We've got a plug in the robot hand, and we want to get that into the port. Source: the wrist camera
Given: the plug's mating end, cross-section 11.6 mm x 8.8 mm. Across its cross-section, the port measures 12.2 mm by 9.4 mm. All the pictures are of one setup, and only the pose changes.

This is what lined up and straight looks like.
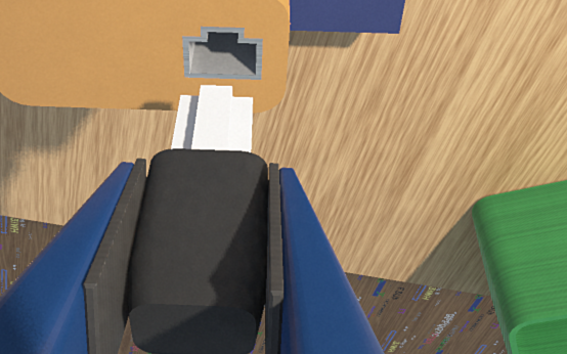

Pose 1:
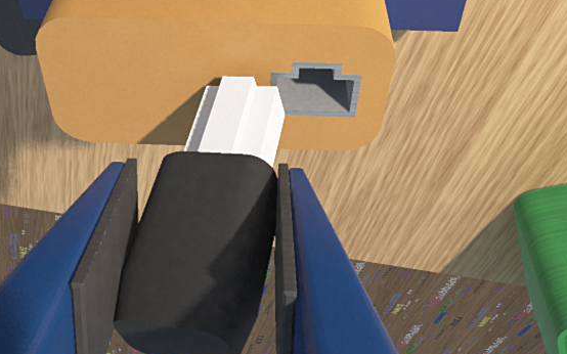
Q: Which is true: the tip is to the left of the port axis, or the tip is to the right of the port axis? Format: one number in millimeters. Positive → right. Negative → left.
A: -10.9
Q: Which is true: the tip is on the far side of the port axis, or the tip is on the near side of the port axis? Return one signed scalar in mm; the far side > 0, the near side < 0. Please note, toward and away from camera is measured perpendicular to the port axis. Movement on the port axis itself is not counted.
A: -0.6
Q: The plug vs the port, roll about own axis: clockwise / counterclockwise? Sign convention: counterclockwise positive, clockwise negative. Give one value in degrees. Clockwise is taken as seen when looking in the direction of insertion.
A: 13
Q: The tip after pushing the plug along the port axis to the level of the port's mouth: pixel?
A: (246, 92)

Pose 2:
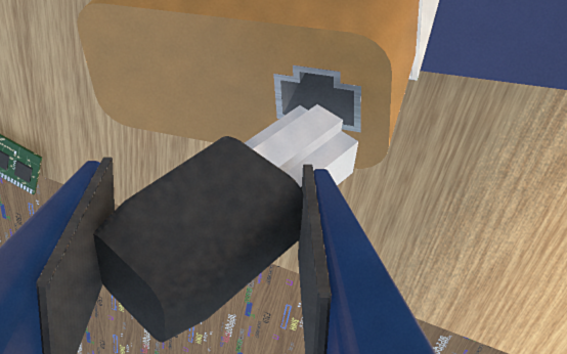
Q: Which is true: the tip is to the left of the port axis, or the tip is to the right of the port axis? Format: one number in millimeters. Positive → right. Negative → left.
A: 3.6
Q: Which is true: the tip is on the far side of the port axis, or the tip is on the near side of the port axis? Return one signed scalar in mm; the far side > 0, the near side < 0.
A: 1.9
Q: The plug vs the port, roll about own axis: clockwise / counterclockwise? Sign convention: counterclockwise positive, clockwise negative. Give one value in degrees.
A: -7
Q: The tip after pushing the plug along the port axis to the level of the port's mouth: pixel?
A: (334, 120)

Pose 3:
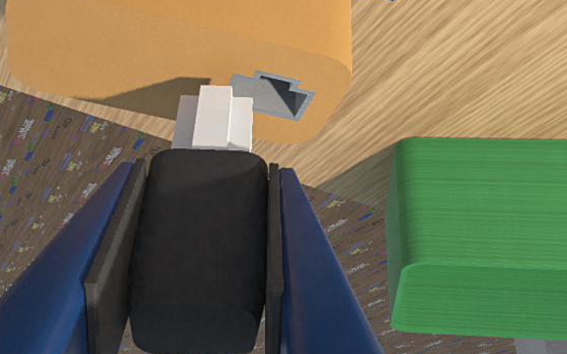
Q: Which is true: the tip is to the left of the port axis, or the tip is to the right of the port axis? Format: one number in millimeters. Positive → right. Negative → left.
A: -8.1
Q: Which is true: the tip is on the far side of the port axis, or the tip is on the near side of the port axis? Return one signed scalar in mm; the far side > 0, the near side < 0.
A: -1.6
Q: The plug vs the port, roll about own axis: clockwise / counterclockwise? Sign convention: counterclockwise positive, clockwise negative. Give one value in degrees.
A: 15
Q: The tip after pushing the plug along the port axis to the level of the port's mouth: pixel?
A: (220, 87)

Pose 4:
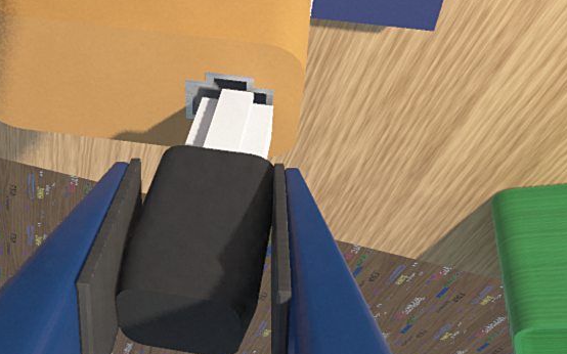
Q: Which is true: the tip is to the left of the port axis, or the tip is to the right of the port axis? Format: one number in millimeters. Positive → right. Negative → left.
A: 1.8
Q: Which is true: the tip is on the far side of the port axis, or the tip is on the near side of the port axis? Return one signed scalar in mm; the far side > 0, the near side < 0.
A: 1.4
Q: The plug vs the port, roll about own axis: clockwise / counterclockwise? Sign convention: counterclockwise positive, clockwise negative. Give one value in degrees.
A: 2
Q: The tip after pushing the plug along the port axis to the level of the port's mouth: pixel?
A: (238, 111)

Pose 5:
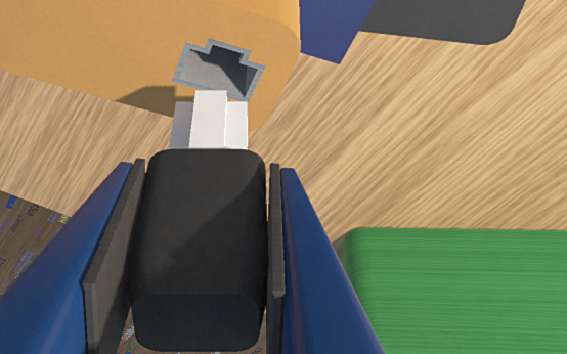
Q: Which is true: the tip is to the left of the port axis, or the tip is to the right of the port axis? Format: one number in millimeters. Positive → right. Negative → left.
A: -0.1
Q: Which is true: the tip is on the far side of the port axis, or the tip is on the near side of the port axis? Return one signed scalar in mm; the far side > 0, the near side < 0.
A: 1.9
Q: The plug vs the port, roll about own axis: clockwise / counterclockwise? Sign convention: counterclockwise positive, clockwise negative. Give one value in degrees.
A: 19
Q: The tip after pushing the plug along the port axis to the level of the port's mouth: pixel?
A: (216, 82)

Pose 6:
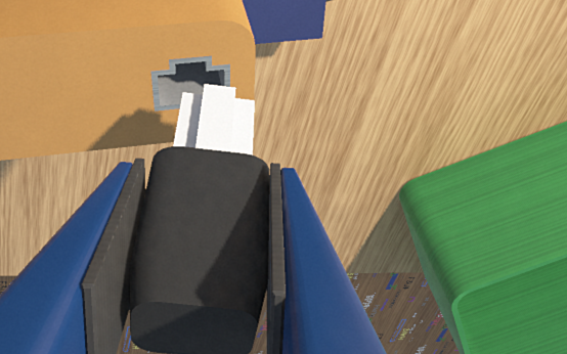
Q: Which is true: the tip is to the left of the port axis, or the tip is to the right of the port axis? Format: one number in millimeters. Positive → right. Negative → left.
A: 3.6
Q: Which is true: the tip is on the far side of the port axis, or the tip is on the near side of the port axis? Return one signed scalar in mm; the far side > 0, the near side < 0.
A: -4.9
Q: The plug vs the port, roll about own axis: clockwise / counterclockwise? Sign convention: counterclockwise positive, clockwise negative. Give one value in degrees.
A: -6
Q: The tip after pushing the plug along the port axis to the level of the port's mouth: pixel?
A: (207, 63)

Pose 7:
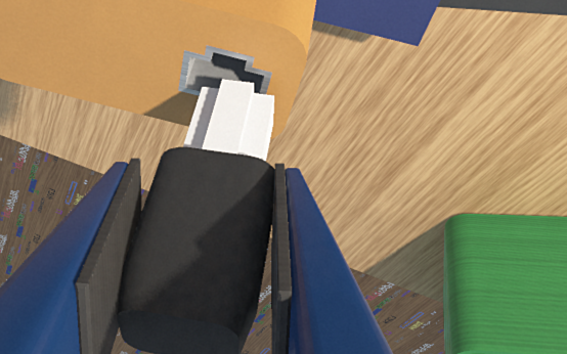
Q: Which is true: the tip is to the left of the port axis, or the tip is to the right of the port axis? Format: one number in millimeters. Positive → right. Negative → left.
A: 3.3
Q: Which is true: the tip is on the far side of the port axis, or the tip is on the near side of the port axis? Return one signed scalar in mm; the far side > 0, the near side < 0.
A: 2.1
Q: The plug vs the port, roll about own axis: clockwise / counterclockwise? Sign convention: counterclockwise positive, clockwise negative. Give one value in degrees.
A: 10
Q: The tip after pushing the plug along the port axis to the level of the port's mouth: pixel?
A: (240, 95)
